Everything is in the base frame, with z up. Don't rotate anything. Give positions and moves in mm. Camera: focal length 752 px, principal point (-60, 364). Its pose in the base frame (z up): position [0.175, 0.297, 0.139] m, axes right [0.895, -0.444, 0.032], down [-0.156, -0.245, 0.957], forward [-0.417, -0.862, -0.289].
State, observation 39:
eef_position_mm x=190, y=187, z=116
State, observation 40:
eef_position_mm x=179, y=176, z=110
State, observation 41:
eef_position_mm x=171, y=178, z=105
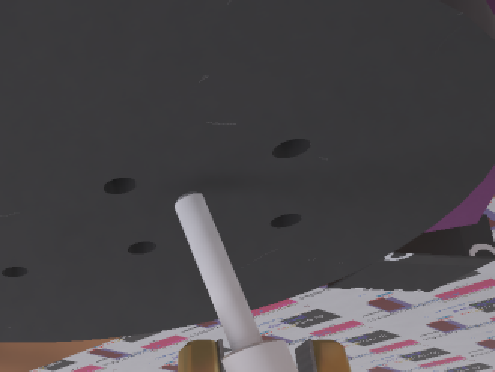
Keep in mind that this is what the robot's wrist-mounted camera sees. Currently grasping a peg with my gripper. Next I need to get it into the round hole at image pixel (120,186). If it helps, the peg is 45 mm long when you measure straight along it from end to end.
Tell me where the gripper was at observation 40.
x=179, y=176, z=110
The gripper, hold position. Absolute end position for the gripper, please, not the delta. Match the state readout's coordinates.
x=171, y=178, z=105
